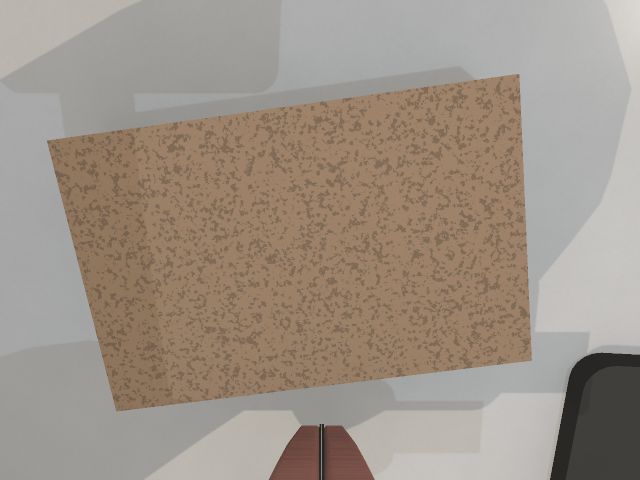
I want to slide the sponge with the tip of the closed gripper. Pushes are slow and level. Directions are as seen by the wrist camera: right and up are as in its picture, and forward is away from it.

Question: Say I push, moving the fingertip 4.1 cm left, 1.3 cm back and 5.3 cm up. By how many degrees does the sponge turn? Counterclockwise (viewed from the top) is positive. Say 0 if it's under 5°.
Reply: -32

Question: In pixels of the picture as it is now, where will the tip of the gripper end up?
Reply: (173, 267)
